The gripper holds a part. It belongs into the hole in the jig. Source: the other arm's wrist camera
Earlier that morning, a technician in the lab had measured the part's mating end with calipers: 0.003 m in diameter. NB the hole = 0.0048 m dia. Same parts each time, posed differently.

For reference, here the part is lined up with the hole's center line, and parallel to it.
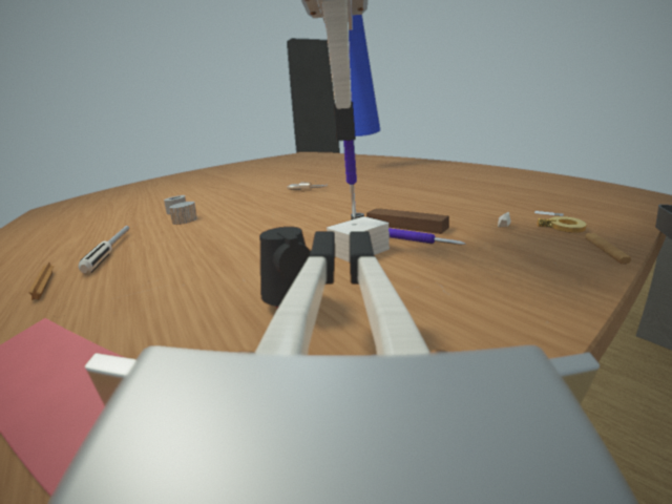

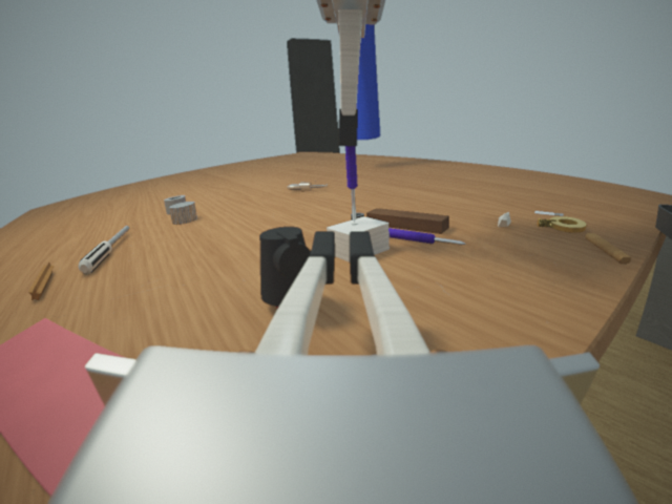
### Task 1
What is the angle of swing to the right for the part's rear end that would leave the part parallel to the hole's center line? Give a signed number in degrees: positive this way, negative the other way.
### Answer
-1
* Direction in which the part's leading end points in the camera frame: [0.06, 0.97, 0.23]
